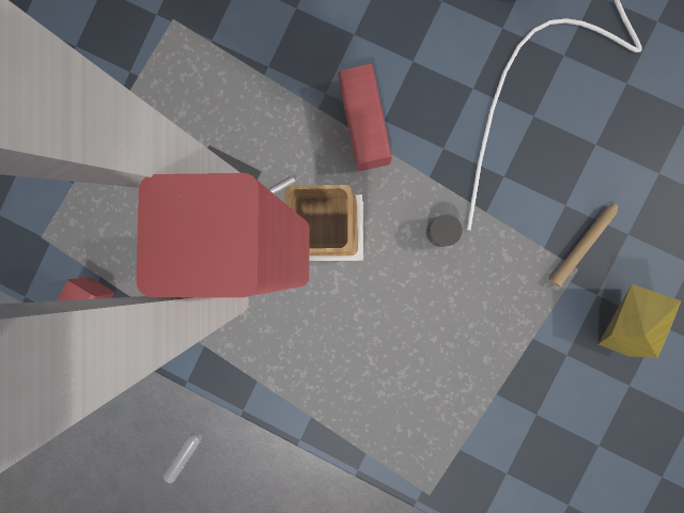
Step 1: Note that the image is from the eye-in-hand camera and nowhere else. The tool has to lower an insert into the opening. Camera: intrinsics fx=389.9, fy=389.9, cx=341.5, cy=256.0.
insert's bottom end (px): [275, 252]
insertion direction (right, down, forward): [0.06, 0.00, 1.00]
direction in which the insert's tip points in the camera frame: [0.07, 0.04, 1.00]
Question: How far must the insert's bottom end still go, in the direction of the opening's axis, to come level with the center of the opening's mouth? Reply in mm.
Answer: Hard to tell from nearly end-on: about 22 to 43 mm. A side view would help.
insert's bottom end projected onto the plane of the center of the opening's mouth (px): [289, 253]
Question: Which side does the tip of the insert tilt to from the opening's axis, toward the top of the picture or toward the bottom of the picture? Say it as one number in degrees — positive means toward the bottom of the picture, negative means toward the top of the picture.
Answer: +3
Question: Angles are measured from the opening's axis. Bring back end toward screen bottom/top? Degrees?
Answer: Toward screen bottom, 3°
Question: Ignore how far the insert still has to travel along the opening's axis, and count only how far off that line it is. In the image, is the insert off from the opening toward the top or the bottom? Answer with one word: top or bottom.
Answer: bottom
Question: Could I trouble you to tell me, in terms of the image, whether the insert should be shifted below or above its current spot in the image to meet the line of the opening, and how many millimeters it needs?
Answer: Above, 17.6 mm
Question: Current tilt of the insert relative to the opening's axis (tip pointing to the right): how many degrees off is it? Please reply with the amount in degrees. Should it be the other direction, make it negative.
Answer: +1
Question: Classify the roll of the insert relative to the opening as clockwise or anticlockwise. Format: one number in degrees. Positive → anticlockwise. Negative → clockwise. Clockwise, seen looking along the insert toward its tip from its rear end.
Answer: -1
